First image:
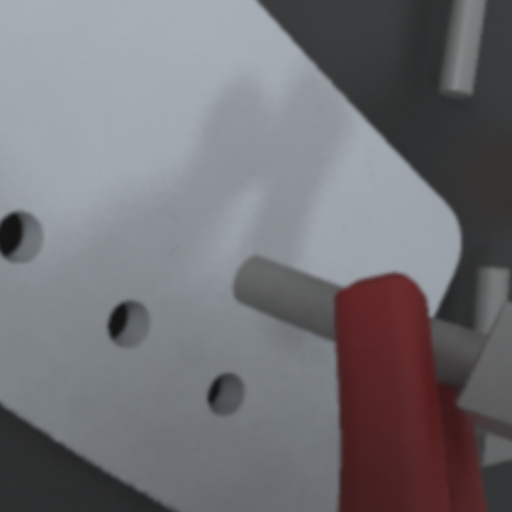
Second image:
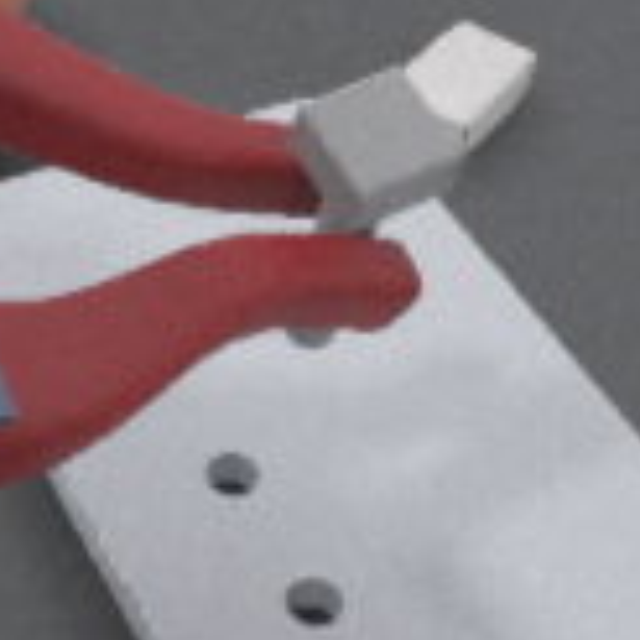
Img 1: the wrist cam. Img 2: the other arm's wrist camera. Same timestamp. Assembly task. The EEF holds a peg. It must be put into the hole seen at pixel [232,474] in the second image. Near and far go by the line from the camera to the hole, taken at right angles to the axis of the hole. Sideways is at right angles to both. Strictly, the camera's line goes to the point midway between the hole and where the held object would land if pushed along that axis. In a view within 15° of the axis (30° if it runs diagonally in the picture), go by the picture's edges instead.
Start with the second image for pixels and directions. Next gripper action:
Swing the peg's back end 5° left and 15° to the far side, pivoting on its leading end. Move the peg 6.2 mm left and 6.7 mm to the near side. Then push it straight in.

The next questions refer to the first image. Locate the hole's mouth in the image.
(129, 324)

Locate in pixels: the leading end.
(251, 279)

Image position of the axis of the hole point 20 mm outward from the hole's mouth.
(233, 356)

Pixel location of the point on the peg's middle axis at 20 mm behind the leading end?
(402, 337)

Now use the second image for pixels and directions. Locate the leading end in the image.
(309, 325)

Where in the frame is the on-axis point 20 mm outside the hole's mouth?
(246, 353)

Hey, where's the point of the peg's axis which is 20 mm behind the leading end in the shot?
(345, 228)

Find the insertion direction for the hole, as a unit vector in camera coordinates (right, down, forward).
[-0.05, 0.69, 0.72]

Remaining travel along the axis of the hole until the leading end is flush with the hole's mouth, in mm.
18.7 mm

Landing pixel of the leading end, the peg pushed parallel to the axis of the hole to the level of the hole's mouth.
(292, 437)

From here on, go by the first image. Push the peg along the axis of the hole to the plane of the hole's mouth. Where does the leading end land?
(154, 258)

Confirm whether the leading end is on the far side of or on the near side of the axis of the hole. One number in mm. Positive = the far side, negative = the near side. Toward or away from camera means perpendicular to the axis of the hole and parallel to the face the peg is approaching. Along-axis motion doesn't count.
+1.0

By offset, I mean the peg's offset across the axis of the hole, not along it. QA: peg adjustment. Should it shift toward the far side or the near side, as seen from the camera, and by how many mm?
Near side, 1.0 mm
